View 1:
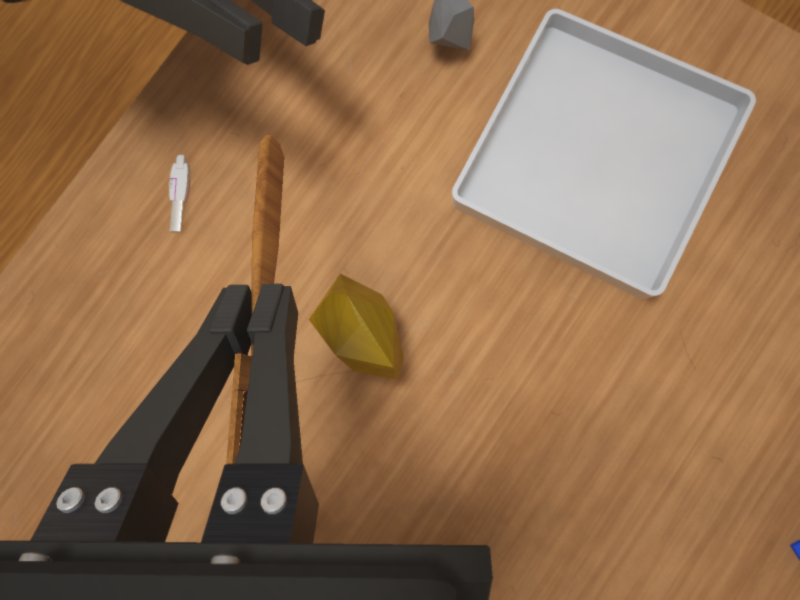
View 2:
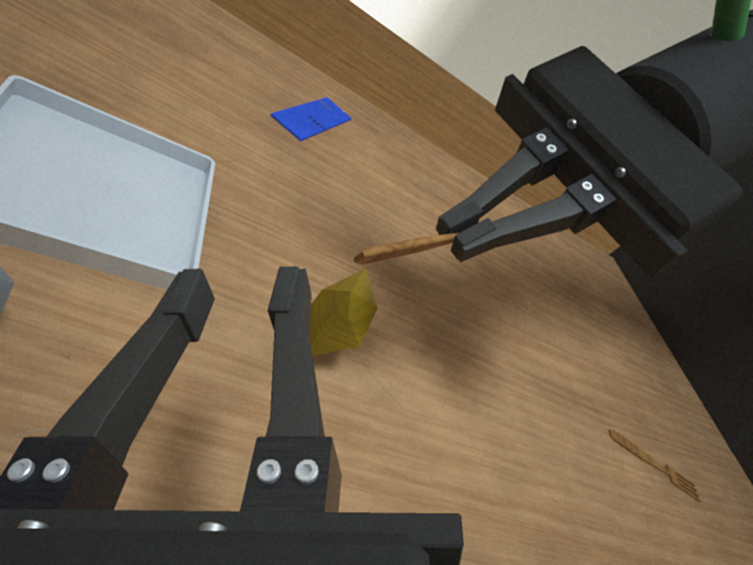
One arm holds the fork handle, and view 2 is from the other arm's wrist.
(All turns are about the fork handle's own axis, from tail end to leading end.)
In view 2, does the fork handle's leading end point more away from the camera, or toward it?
Toward
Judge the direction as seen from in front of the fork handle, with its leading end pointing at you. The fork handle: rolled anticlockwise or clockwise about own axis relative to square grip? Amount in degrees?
16° clockwise
